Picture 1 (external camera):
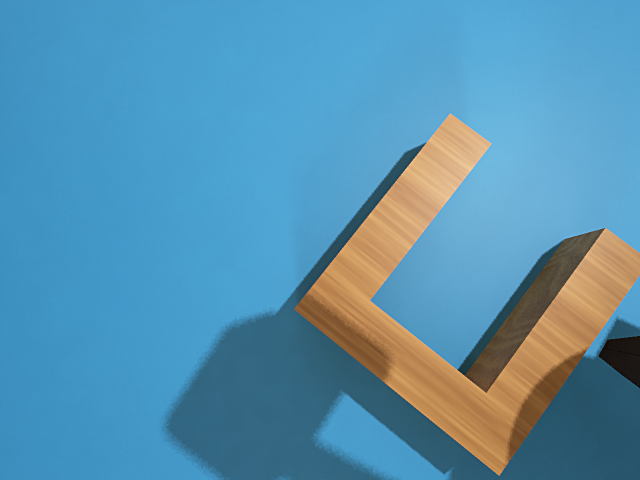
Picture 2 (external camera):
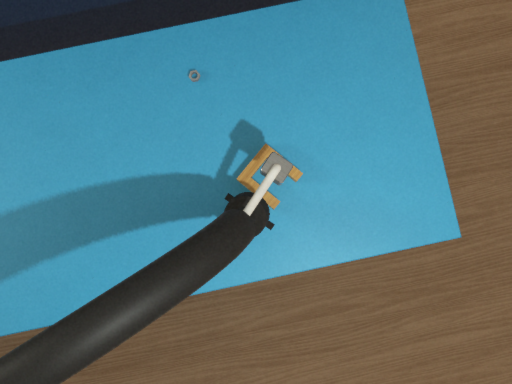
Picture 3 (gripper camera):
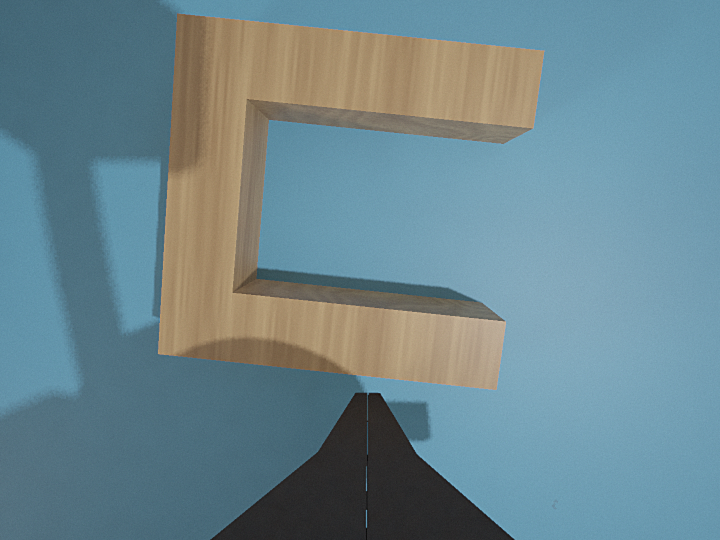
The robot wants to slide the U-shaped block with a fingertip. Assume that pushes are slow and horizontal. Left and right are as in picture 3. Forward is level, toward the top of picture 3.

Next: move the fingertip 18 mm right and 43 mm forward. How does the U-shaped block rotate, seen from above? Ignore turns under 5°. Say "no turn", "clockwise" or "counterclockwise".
counterclockwise

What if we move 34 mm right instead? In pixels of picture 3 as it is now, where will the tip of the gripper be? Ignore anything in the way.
(488, 410)

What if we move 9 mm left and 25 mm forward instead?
(337, 324)

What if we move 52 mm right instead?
(550, 411)
